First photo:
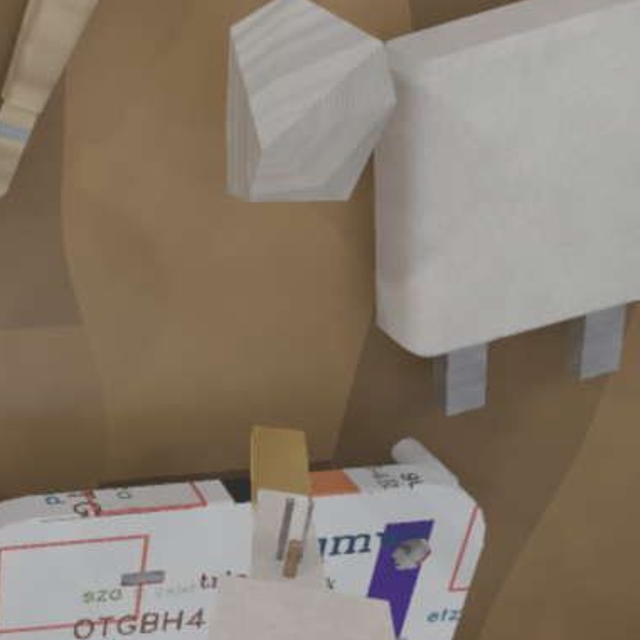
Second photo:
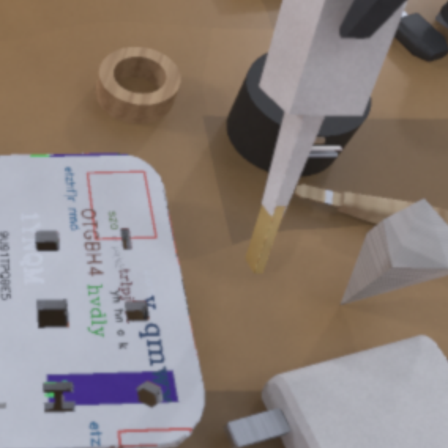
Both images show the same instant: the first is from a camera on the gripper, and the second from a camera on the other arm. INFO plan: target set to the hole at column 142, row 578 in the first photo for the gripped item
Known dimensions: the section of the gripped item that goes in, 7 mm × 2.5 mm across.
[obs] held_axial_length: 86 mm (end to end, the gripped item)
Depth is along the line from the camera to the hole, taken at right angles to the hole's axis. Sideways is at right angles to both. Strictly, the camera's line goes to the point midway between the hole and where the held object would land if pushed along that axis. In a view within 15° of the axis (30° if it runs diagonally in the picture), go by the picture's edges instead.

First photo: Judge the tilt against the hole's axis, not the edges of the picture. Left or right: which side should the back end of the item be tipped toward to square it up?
Right
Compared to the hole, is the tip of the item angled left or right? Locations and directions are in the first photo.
Right.
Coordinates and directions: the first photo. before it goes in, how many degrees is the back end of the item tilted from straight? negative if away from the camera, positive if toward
+15°
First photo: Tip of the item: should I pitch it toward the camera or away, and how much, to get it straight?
Toward, 15°
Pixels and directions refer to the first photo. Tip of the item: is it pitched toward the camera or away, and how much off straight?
Away, 15°
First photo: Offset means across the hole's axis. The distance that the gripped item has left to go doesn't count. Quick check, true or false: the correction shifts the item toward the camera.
False
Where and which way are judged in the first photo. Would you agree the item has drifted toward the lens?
Yes
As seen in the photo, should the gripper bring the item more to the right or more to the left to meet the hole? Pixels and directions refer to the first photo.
It should bring it more to the left.
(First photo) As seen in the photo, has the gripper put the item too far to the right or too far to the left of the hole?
It has put it too far to the right.
